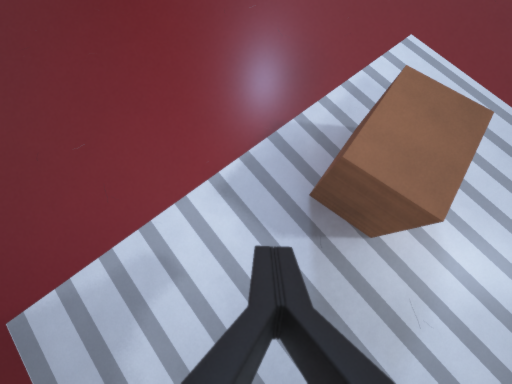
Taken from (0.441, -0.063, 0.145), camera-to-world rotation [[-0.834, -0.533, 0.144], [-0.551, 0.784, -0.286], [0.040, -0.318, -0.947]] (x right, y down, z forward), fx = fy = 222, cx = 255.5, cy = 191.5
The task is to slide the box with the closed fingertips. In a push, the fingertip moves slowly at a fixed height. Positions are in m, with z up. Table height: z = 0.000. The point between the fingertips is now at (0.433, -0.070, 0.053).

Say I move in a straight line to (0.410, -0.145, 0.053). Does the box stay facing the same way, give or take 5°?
Yes.

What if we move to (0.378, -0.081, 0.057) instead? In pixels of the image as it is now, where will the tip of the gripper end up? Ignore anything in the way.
(417, 323)

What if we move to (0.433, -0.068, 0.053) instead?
(270, 264)

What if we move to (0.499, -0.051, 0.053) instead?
(114, 210)

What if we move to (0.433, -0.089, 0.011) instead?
(281, 234)
